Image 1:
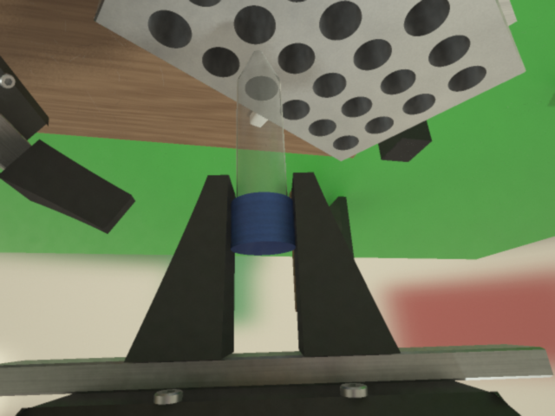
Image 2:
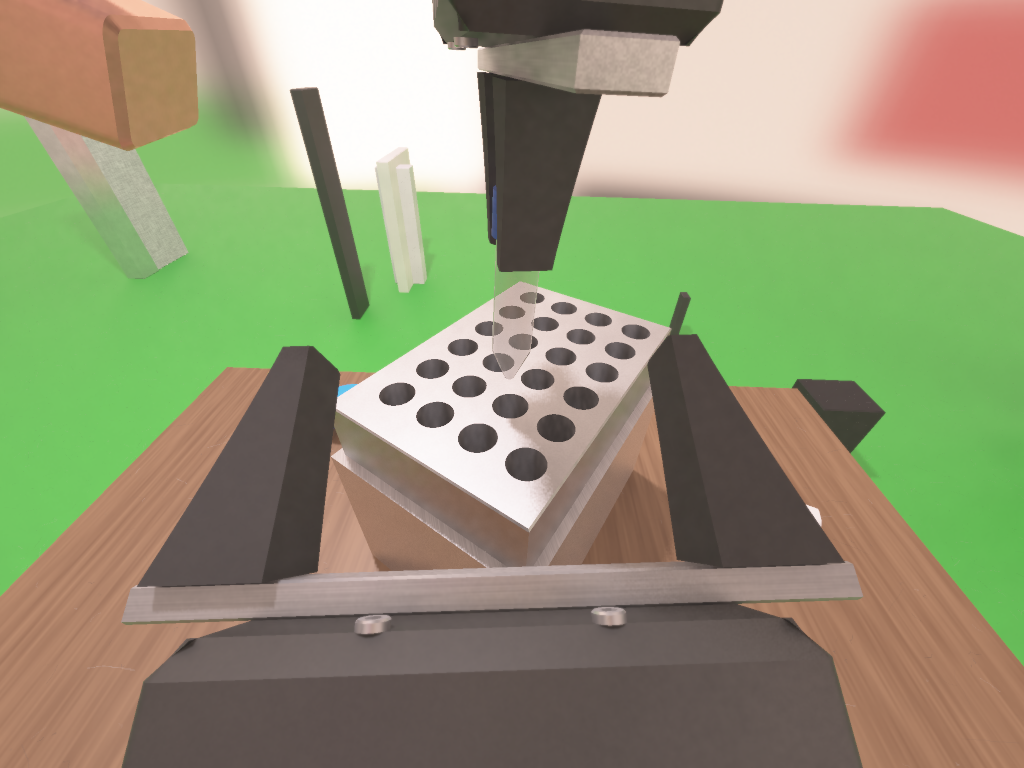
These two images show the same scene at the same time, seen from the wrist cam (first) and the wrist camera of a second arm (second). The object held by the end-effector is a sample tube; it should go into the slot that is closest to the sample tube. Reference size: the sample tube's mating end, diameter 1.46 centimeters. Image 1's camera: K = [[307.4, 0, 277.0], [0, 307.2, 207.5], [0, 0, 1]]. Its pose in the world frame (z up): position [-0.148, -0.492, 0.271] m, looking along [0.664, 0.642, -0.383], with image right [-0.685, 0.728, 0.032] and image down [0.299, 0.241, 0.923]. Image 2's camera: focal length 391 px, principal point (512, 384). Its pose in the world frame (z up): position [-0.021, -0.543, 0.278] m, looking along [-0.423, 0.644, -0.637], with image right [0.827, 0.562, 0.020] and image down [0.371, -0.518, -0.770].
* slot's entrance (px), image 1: (254, 26)
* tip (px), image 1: (257, 54)
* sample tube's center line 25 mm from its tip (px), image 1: (259, 115)
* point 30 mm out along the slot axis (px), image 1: (255, 89)
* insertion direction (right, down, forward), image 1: [-0.03, -0.92, 0.38]
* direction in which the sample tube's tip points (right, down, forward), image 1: [-0.04, -0.94, 0.34]
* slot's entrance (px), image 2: (510, 405)
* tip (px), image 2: (509, 376)
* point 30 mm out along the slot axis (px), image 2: (511, 346)
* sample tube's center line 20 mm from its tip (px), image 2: (512, 333)
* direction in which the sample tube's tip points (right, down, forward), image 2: [-0.06, 0.78, 0.62]
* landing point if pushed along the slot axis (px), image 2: (508, 404)
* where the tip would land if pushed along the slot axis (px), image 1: (257, 24)

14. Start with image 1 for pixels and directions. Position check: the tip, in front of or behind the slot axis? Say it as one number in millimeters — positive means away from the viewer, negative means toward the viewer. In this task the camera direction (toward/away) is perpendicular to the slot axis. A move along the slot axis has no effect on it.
-0.6

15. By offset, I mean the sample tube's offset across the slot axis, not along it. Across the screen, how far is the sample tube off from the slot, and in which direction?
0.9 mm to the right

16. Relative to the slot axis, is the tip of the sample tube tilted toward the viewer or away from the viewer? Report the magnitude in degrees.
3° toward

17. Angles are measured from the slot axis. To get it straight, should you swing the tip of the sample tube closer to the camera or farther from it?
farther

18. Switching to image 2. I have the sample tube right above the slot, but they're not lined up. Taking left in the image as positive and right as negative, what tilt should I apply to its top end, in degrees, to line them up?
3°
